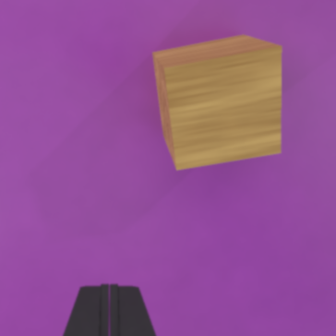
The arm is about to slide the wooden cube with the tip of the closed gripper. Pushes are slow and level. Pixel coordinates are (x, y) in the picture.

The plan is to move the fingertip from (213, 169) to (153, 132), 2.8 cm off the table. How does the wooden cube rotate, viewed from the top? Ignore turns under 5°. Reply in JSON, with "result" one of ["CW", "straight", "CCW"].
{"result": "CW"}
